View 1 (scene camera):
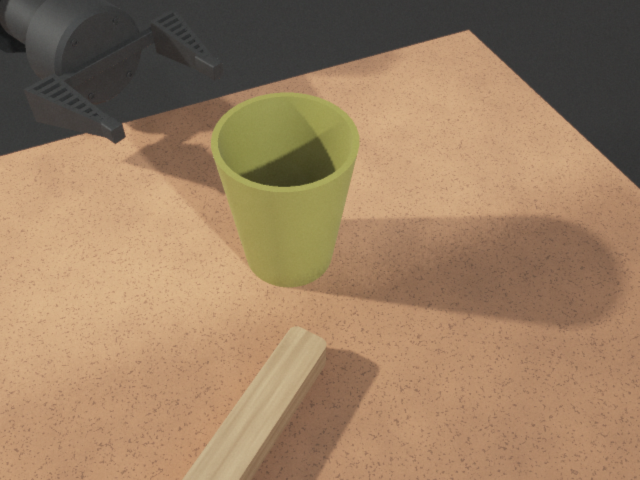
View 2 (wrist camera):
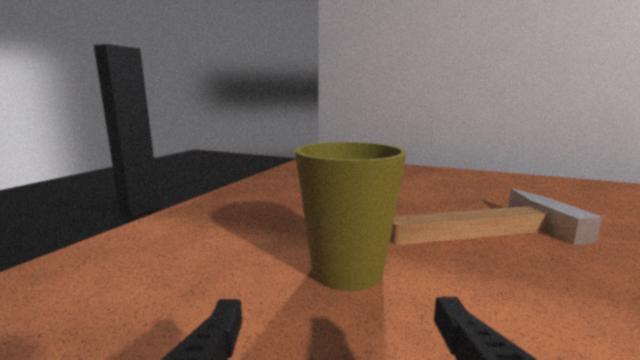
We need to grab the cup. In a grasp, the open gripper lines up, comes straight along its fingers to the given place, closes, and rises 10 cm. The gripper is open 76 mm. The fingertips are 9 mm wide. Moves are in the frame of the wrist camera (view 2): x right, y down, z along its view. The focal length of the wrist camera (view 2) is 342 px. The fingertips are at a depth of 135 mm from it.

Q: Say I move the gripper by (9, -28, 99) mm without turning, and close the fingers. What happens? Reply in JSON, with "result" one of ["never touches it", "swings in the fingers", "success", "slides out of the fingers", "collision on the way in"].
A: {"result": "success"}

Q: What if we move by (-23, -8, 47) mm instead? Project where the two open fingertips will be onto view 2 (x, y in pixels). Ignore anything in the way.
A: (218, 261) and (361, 260)

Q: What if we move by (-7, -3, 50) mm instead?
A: (250, 270) and (391, 269)

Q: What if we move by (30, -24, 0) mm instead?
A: (318, 251) and (510, 249)
